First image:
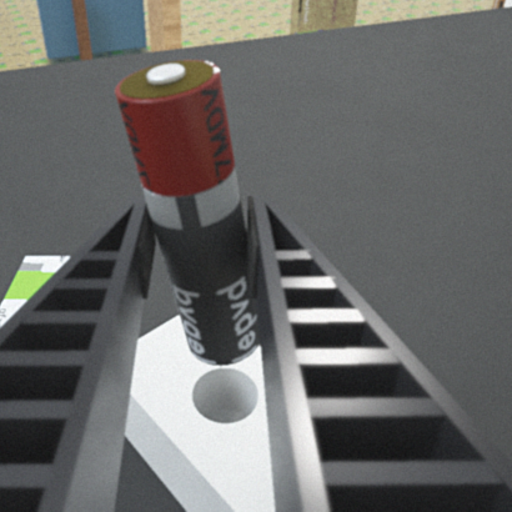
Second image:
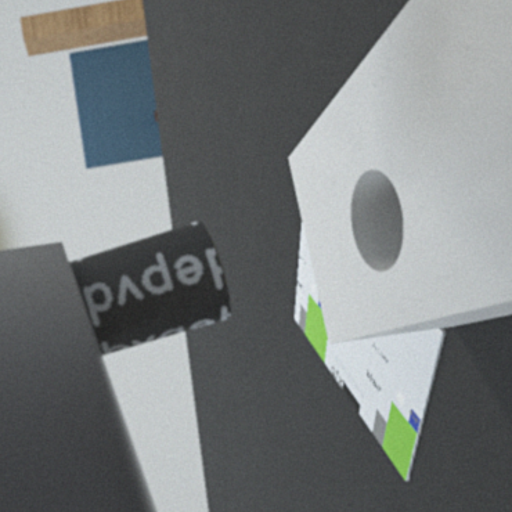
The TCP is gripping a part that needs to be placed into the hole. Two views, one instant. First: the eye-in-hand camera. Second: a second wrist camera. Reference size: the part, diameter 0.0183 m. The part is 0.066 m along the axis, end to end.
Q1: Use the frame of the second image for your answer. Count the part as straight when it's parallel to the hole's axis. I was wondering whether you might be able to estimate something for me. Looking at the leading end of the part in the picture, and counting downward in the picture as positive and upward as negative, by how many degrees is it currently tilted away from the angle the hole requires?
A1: -8.6°
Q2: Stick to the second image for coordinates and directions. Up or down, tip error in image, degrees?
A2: Up 8.6°
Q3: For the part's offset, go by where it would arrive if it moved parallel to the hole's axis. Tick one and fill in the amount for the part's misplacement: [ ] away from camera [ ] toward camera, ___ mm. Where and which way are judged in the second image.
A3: Toward camera, 7.0 mm
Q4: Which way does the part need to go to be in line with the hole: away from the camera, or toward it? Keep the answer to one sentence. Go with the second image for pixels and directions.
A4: It needs to go away from the camera.
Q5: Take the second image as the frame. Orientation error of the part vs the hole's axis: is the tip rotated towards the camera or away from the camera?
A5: Towards
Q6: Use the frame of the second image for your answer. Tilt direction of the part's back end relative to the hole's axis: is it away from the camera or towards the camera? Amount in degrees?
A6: Away, 3.5°
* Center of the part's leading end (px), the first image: [225, 336]
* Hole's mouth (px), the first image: [225, 394]
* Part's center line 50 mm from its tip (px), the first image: [184, 154]
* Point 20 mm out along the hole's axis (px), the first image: [225, 345]
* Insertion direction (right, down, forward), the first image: [0.00, 0.84, 0.55]
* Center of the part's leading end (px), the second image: [215, 269]
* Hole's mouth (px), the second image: [374, 221]
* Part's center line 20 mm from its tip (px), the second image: [107, 301]
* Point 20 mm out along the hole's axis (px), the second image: [268, 237]
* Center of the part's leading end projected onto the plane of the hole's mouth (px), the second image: [397, 241]
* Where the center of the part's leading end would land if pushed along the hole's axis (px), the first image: [224, 419]
